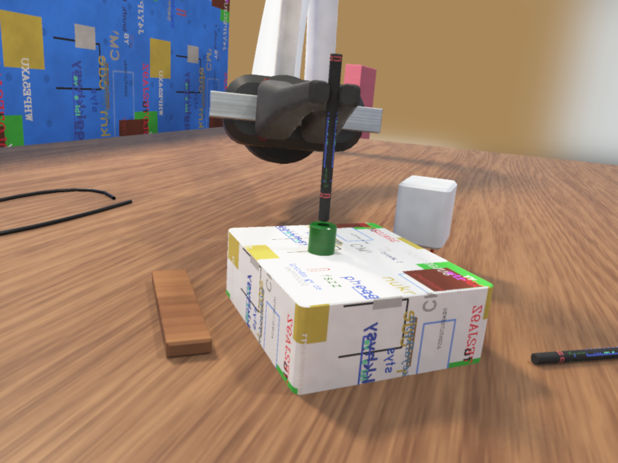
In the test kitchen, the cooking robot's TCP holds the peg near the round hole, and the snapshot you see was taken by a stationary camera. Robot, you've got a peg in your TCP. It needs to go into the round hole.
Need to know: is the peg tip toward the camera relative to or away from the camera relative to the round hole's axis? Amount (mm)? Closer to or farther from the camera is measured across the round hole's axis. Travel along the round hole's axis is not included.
0.5 mm away
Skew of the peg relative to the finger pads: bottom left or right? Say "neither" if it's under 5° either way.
neither
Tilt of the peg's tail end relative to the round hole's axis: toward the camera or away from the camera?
Toward
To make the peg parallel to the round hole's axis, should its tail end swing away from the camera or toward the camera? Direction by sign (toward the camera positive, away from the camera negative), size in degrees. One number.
-7
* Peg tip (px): (323, 220)
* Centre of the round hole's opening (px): (323, 224)
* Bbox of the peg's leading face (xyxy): [318, 218, 328, 222]
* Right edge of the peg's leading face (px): (329, 220)
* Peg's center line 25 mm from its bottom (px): (328, 158)
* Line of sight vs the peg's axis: 69°
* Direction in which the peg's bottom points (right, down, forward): [-0.06, 0.92, 0.38]
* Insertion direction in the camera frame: [-0.07, 0.96, 0.27]
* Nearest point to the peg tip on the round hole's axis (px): (323, 220)
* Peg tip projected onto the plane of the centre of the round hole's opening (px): (323, 224)
